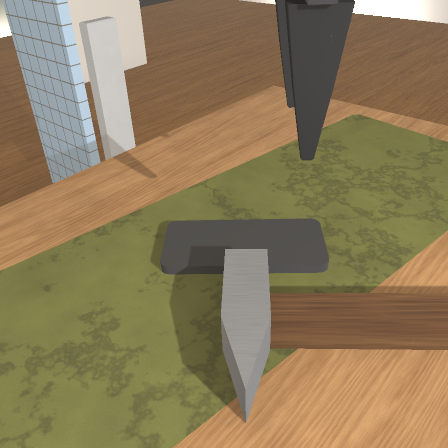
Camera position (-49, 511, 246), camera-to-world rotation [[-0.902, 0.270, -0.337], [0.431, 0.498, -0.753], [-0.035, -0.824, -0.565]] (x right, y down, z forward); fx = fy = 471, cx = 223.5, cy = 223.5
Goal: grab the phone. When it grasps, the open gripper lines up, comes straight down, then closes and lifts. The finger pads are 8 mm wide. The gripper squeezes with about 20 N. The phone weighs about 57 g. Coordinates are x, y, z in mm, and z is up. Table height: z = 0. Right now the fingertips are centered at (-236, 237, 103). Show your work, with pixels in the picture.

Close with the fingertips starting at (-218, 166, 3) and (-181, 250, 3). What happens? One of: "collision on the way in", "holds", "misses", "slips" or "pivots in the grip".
Open fingertips: (236, 205) and (242, 266)
Their height above the table: 3 mm
Way in: a finger hits the phone at (239, 261).
Answer: collision on the way in
